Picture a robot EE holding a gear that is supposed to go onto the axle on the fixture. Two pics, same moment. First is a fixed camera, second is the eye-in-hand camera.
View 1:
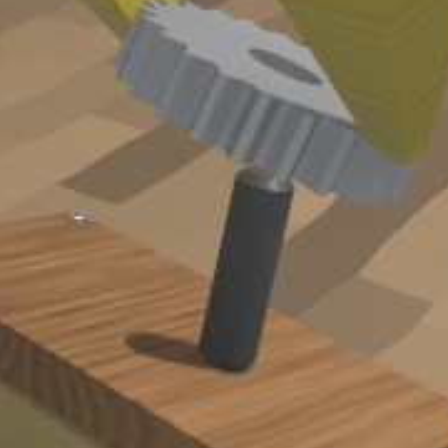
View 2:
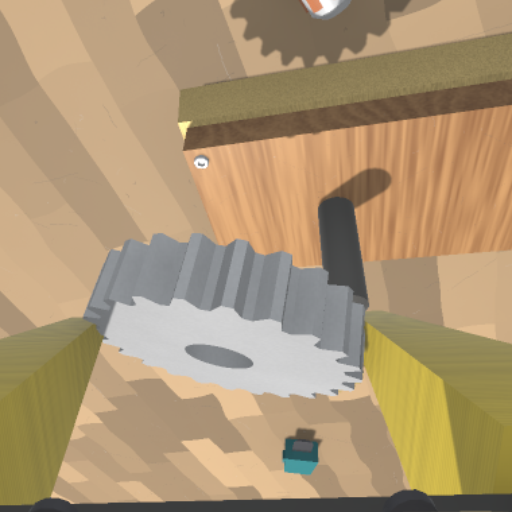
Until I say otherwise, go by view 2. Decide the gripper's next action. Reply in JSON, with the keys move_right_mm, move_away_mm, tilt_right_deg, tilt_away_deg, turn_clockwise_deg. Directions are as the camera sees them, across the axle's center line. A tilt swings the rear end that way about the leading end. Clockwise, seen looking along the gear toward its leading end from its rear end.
{"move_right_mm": 30.8, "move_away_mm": 45.7, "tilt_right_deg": 10, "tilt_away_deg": -8, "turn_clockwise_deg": 0}
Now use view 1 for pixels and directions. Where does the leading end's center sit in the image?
(257, 125)
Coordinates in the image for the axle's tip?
(267, 172)
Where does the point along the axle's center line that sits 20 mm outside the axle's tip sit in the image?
(286, 89)
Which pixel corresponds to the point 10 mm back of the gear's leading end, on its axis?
(279, 78)
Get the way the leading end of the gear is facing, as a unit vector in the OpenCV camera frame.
[-0.38, 0.89, 0.24]
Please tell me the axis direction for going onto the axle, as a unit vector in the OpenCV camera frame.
[-0.18, 0.96, 0.22]
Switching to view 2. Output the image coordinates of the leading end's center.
(230, 303)
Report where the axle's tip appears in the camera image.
(347, 311)
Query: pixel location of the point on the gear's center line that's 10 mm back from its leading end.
(221, 345)
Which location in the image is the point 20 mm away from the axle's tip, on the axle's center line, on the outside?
(355, 370)
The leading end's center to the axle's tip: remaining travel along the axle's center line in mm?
23.8 mm
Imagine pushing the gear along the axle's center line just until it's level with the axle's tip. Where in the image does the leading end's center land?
(236, 223)
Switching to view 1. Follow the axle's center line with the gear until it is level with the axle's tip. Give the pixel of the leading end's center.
(231, 243)
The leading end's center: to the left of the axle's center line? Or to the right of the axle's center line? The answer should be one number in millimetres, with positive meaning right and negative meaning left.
-4.0
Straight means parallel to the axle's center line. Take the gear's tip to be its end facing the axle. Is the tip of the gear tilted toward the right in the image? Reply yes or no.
no
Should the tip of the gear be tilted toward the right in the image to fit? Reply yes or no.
yes
